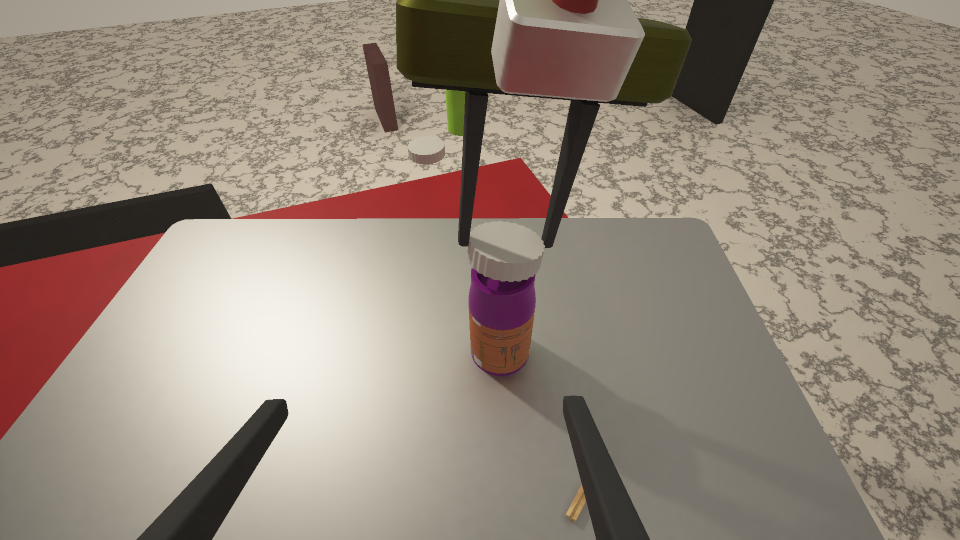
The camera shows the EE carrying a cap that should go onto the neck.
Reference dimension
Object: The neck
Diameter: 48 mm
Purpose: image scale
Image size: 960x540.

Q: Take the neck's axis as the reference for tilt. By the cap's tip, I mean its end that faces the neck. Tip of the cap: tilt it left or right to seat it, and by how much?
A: Right by 7°

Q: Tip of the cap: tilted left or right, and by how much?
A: Left by 7°

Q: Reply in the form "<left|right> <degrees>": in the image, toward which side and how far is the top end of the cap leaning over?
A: right 7

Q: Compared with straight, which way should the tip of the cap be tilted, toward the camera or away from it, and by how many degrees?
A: Away from the camera, 10°

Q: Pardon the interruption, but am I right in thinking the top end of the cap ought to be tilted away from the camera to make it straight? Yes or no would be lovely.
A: No

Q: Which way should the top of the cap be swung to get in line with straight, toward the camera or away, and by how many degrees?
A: Toward the camera, 10°
